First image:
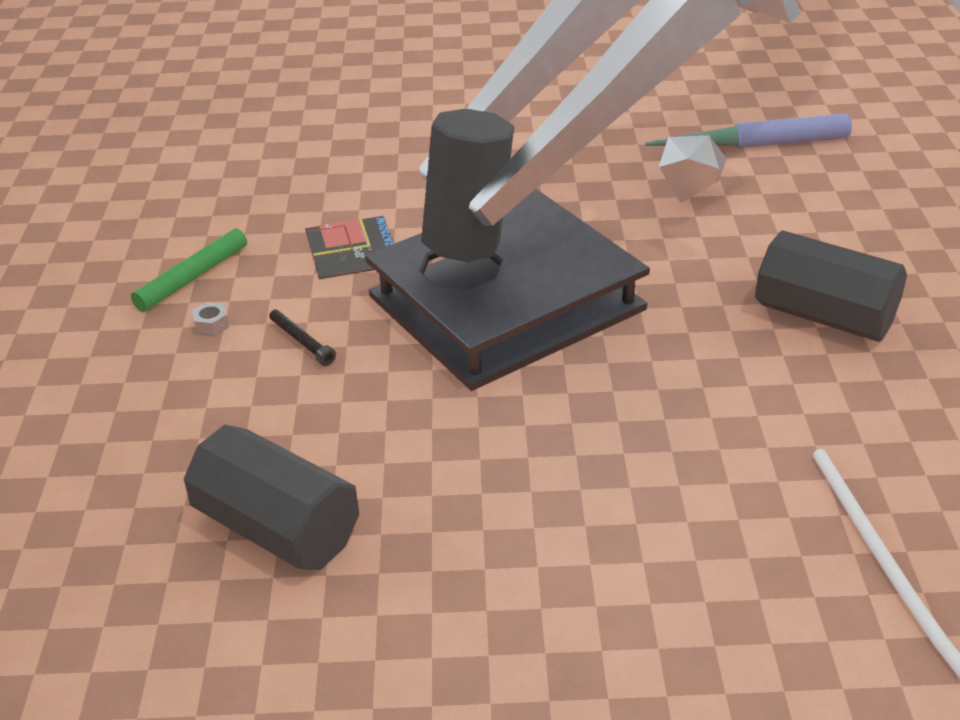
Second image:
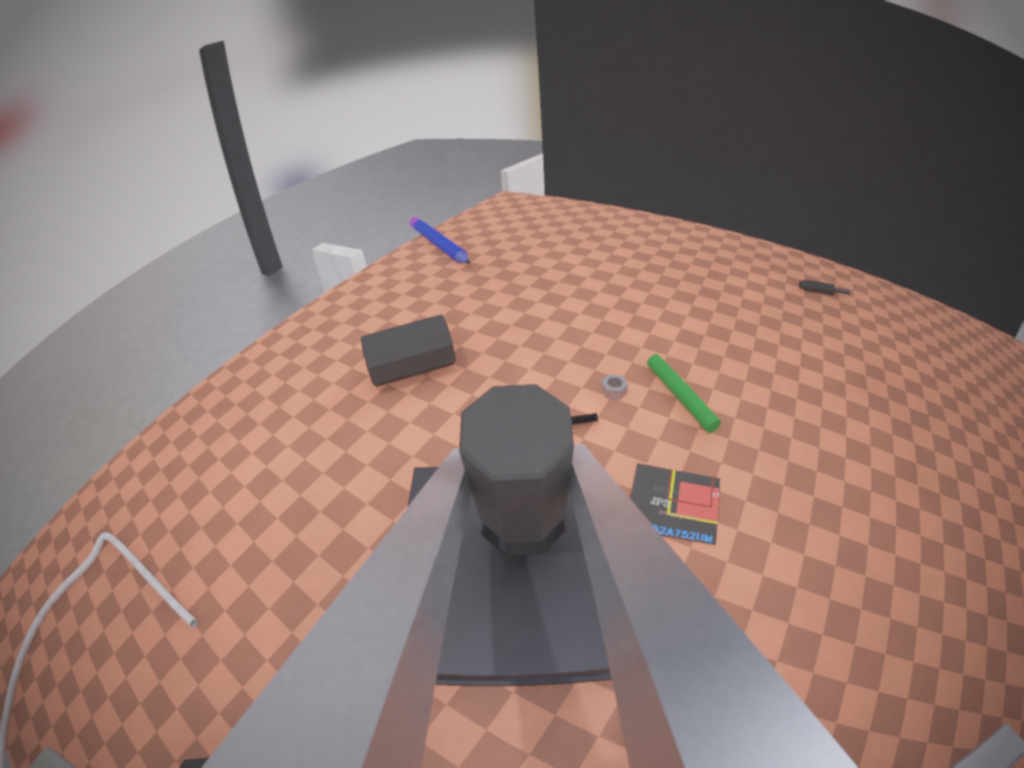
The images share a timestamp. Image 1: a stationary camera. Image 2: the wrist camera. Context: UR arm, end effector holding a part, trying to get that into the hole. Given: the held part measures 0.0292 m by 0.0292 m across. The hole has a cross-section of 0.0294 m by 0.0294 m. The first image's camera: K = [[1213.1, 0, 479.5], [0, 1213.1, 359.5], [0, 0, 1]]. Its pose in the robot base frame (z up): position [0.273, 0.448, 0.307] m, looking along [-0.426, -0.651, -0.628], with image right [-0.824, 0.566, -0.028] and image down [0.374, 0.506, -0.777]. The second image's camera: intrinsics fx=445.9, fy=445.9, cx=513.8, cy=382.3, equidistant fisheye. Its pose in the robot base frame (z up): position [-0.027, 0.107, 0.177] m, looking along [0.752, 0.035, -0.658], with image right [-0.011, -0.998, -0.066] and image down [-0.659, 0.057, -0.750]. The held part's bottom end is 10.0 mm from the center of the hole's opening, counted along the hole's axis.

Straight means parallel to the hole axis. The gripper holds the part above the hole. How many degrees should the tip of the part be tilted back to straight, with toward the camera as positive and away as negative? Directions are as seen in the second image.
+10°
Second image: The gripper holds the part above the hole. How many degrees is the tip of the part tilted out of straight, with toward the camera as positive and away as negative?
-10°
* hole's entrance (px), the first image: [461, 265]
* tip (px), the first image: [460, 243]
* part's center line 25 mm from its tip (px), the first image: [466, 185]
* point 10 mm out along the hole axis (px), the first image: [460, 244]
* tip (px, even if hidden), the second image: [522, 503]
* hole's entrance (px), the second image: [523, 518]
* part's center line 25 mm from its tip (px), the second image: [519, 471]
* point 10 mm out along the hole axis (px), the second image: [522, 503]
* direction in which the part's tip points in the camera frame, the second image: [0.05, 0.63, 0.78]
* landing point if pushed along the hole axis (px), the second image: [523, 518]
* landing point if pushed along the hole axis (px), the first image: [461, 265]
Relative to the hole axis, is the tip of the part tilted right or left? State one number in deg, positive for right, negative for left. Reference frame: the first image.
-8
